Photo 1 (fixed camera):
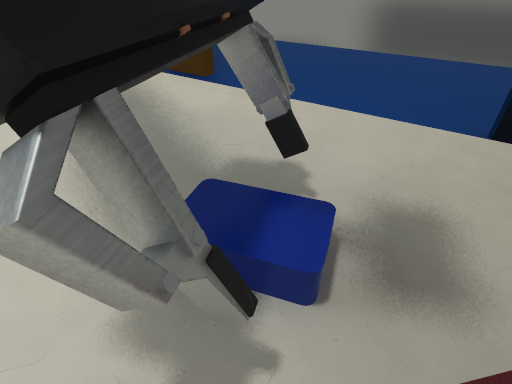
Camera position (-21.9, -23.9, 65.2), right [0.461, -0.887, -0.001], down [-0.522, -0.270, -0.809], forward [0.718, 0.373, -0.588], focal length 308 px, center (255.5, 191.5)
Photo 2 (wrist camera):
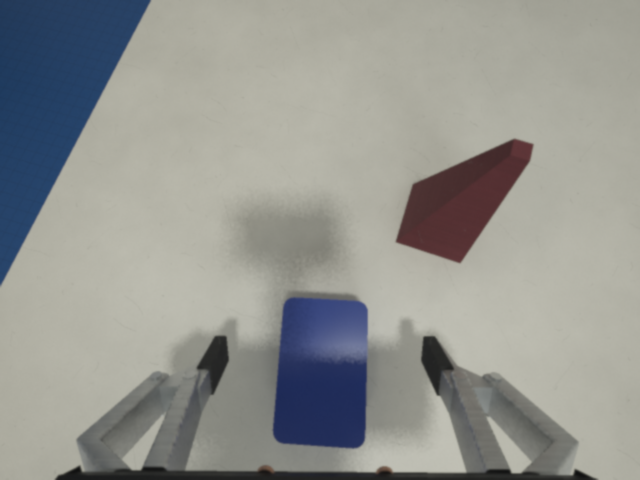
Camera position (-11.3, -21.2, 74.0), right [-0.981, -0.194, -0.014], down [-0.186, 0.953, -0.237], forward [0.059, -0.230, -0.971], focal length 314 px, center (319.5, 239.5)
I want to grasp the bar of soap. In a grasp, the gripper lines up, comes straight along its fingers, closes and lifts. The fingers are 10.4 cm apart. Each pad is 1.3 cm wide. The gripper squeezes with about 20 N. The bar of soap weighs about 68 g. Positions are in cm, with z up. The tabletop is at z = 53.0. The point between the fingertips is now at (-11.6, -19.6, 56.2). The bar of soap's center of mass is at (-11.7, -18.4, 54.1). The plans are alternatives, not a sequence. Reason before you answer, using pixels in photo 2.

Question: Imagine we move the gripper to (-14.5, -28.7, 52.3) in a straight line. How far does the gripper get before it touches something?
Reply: Path of the gripper's tip: (324, 348) to (388, 220)
Height above the table: 3.2 cm to -0.7 cm
After 6.2 cm, a finger hits the pyramid at (458, 251).
Answer: About 6.2 cm

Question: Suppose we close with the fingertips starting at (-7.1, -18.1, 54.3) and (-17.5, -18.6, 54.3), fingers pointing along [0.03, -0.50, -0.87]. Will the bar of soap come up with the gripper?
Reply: Open fingertips: (245, 355) and (420, 382)
Their height above the table: 1.3 cm
Way in: clear.
The fingers overlap it by 1.5 cm from their tips.
Width at the pads: 5.0 cm
Once gripped, the pads press on it head-on.
Weight: about 68 g
Center of mass: (322, 365)
The pads can hold that.
Answer: Yes.

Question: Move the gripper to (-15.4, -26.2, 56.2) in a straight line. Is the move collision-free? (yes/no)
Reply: Path of the gripper's tip: (324, 348) to (411, 243)
Height above the table: 3.2 cm to 3.2 cm
Nothing is in the way.
Answer: yes

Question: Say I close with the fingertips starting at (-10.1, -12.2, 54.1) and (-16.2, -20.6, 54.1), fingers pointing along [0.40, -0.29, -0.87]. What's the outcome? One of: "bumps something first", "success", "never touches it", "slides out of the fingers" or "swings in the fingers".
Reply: Open fingertips: (272, 476) and (403, 342)
Their height above the table: 1.1 cm
Way in: clear.
The fingers overlap it by 1.7 cm from their tips.
They meet a corner or a slope.
That's too steep for friction to hold.
Answer: slides out of the fingers

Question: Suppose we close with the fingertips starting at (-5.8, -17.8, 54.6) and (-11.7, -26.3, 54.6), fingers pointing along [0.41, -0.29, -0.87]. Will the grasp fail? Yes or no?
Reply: Open fingertips: (221, 357) and (347, 237)
Their height above the table: 1.6 cm
Way in: clear.
The fingers overlap it by 1.1 cm from their tips.
They meet a corner or a slope.
That's too steep for friction to hold.
Answer: Yes

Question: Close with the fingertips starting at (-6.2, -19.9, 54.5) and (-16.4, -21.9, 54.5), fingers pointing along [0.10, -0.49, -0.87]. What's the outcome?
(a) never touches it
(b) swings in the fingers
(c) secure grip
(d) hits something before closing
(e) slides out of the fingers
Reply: Open fingertips: (237, 322) and (411, 322)
Their height above the table: 1.5 cm
Way in: clear.
The fingers overlap it by 1.2 cm from their tips.
Width at the pads: 5.0 cm
Once gripped, the pads press on it head-on.
Weight: about 68 g
Center of mass: (322, 365)
The pads can hold that.
Answer: c
